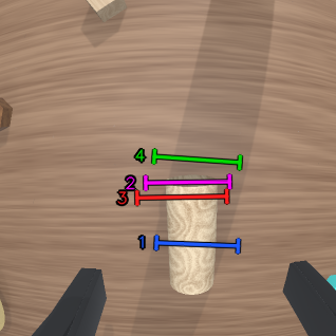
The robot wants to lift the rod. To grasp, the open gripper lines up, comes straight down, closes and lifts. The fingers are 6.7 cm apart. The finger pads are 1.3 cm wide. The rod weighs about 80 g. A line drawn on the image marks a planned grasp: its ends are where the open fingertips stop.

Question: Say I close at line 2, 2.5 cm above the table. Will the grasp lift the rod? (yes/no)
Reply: yes
